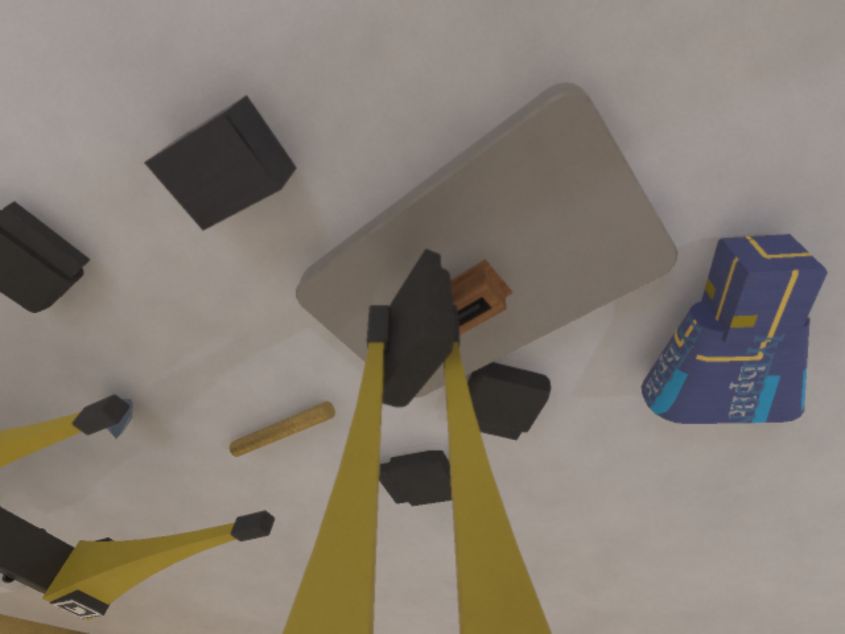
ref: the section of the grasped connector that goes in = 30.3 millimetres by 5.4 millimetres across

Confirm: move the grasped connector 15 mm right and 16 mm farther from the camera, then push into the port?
No. Swing the grasped connector's rear end 6 deg left and 7 deg closer to the camera, pivoting on its leading end. Twist it 24 deg clockwise, as seen from its rear end. Then make that move, and push it straight in.
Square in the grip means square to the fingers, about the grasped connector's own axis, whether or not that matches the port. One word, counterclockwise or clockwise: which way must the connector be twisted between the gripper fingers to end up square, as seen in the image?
counterclockwise
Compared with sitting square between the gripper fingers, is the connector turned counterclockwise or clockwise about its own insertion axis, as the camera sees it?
Clockwise
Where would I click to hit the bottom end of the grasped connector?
(411, 283)
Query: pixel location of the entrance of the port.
(450, 323)
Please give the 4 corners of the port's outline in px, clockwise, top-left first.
(411, 337), (482, 296), (492, 308), (422, 347)
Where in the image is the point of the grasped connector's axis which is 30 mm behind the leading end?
(412, 353)
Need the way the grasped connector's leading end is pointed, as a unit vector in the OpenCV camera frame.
[-0.02, -0.71, 0.70]
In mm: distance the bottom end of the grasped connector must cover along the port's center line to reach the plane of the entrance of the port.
2 mm
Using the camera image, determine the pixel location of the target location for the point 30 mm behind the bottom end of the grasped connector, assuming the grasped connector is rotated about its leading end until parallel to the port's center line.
(402, 344)
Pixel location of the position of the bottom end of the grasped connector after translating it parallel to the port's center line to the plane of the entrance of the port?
(412, 280)
